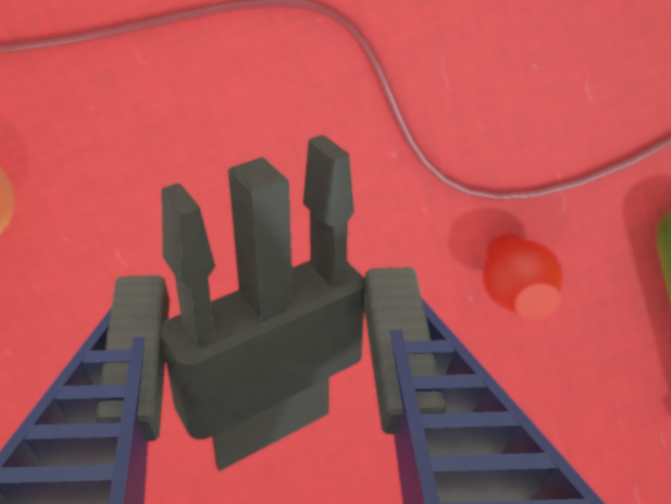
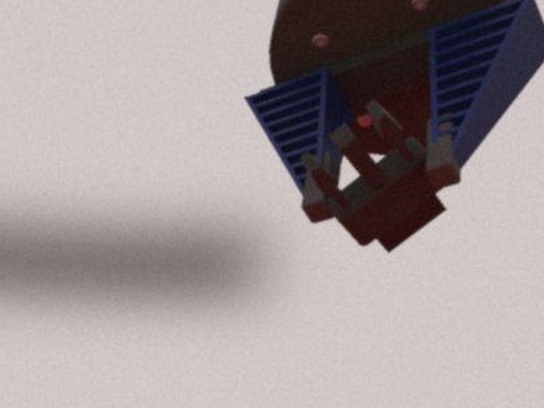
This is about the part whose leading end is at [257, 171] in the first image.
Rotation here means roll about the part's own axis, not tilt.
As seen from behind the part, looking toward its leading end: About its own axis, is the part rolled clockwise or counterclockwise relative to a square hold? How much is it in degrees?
28 degrees clockwise

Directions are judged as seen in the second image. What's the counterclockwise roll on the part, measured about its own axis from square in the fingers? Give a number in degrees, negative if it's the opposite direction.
28

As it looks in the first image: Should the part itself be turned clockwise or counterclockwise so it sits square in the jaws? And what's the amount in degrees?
28 degrees clockwise
